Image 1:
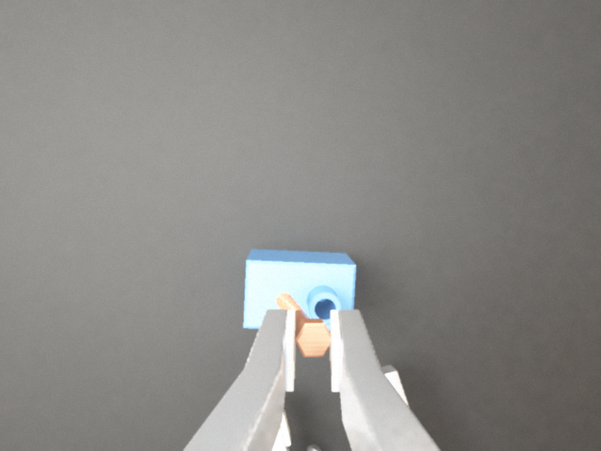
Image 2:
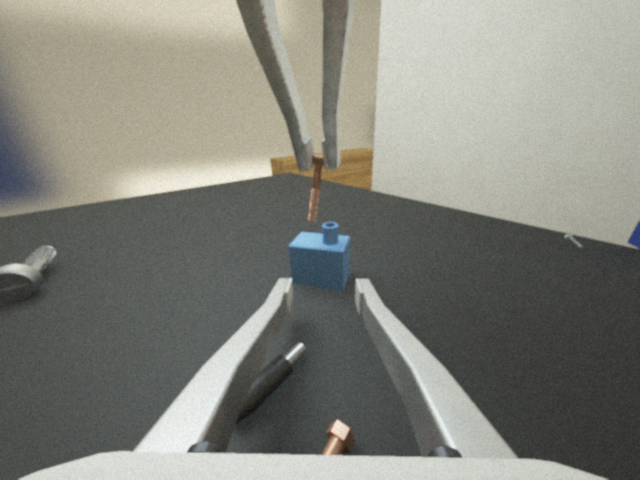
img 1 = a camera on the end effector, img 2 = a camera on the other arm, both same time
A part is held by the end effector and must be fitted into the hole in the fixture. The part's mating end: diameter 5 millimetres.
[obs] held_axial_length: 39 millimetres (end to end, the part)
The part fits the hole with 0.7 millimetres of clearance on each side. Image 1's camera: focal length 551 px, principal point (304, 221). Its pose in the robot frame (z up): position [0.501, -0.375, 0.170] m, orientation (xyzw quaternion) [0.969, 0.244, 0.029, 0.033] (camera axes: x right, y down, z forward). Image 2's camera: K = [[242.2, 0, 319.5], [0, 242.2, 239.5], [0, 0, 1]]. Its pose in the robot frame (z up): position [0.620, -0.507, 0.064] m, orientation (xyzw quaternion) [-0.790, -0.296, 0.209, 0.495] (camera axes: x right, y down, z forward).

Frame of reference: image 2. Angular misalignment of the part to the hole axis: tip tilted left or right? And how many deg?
left, 9°

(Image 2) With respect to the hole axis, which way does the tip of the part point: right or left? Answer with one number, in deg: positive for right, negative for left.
-9

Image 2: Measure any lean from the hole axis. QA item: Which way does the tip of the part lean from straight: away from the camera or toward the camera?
The tip leans 3° away from the camera.

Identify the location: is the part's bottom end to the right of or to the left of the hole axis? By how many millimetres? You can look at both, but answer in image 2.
left, 11.1 mm

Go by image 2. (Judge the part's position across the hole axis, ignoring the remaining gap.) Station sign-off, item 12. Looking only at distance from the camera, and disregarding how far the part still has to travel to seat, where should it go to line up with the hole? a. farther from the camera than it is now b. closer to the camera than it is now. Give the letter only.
b

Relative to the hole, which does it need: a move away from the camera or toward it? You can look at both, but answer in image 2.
toward
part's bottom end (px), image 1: (284, 300)
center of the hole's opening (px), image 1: (325, 309)
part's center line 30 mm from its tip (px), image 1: (306, 329)
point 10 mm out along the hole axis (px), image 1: (328, 317)
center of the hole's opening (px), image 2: (330, 224)
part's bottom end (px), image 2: (312, 220)
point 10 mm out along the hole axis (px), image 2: (329, 209)
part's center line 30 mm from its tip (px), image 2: (317, 172)
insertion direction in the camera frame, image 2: [0.04, 0.91, 0.42]
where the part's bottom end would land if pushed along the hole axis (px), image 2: (312, 222)
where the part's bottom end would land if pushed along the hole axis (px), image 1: (284, 299)

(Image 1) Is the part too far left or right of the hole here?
left

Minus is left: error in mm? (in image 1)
-12.2 mm
